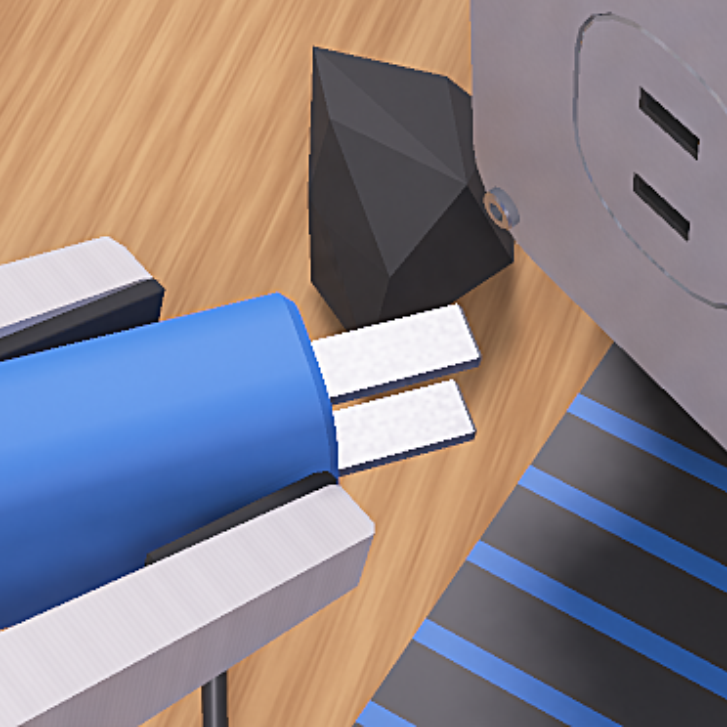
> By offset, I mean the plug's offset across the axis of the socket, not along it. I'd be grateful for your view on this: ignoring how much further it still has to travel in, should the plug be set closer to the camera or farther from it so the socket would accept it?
closer
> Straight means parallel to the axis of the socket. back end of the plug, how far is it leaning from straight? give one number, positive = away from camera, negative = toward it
+7°
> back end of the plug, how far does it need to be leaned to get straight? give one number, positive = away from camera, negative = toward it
-7°
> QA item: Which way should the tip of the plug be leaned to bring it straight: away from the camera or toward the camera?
The tip should be leaned 7° away from the camera.
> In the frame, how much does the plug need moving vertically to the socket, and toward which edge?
5.4 mm, toward the top edge
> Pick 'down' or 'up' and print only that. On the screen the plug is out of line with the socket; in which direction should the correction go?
up
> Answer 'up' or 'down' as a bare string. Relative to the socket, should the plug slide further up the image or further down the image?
up
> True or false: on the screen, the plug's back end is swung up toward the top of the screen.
True
